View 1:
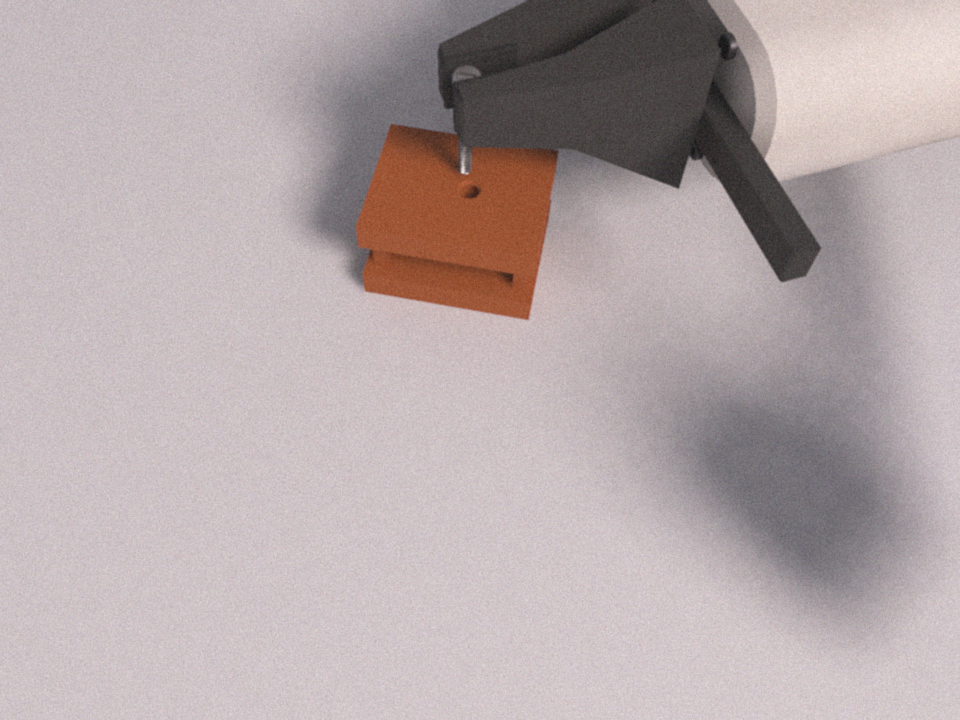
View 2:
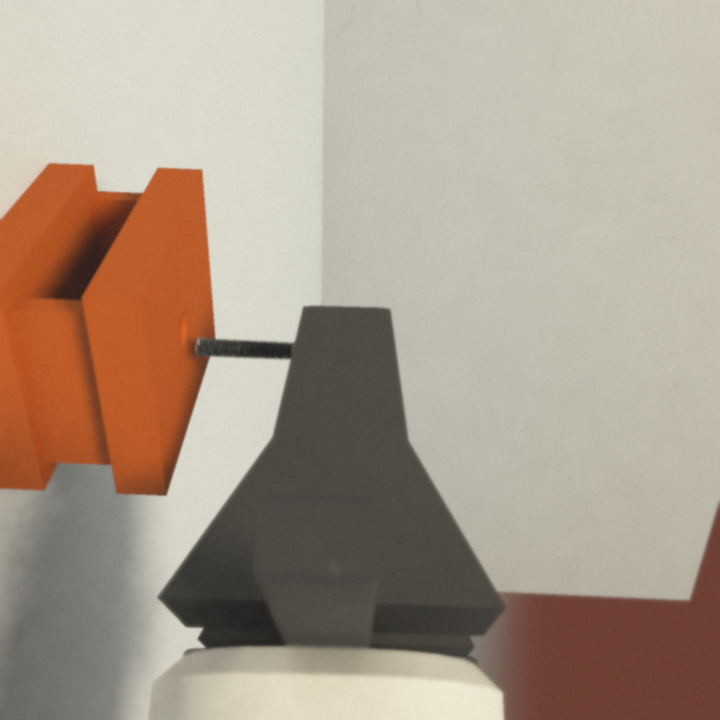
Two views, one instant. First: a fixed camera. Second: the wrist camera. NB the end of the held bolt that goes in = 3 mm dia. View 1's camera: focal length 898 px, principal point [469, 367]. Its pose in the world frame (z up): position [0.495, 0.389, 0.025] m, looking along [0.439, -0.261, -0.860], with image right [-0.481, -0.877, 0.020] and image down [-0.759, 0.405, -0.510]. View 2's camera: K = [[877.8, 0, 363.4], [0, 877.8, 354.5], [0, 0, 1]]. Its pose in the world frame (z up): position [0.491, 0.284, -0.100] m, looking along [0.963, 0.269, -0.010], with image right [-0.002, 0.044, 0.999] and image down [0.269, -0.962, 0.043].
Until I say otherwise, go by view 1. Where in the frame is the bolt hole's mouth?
[469, 189]
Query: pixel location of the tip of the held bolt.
[464, 169]
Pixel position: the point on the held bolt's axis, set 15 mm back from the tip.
[465, 120]
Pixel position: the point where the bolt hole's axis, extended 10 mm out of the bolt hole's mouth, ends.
[470, 157]
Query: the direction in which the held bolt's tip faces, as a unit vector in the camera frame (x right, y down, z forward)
[-0.02, 0.51, 0.86]
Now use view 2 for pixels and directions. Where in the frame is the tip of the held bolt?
[197, 347]
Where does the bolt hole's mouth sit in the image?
[182, 329]
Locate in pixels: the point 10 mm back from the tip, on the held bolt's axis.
[263, 349]
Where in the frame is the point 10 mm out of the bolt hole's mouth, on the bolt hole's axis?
[251, 332]
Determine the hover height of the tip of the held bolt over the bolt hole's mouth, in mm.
1
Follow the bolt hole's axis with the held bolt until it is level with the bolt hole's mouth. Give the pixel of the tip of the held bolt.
[187, 346]
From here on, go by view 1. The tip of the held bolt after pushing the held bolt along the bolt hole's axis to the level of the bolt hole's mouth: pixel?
[464, 174]
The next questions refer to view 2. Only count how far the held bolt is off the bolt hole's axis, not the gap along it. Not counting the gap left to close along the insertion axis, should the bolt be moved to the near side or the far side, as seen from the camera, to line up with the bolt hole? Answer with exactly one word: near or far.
near
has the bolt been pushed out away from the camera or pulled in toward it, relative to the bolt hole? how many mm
pushed out away from the camera, 4 mm
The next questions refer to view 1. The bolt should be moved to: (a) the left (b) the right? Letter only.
b
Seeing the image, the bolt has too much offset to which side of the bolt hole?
The left
